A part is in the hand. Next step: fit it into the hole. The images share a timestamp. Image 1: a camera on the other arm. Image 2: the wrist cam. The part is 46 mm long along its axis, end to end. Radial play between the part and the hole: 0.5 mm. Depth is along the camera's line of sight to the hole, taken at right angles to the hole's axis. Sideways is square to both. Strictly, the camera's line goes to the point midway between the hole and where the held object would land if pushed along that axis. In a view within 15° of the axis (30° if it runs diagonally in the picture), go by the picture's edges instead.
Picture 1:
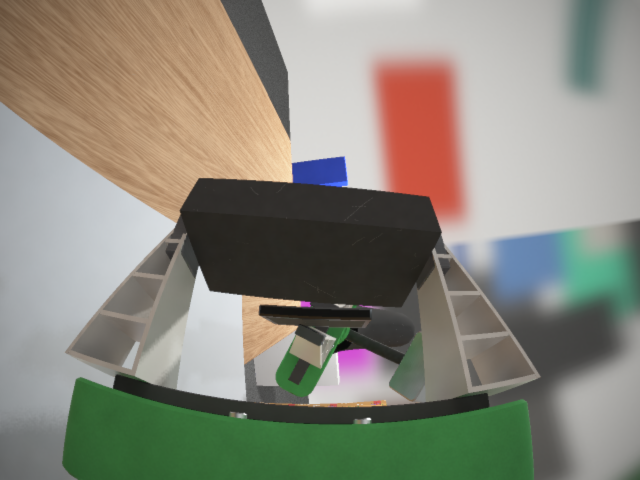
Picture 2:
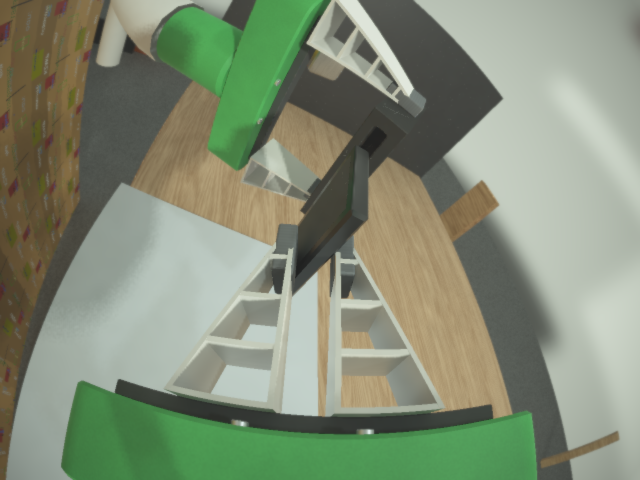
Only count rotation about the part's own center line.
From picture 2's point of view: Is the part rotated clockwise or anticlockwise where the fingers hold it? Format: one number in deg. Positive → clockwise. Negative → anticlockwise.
25
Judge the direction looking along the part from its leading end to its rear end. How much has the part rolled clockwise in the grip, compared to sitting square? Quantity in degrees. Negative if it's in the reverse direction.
-25
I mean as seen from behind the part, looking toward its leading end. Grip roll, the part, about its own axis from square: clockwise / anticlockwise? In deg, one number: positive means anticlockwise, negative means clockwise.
-25
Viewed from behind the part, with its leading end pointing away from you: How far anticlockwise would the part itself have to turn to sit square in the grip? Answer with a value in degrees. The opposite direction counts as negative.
25
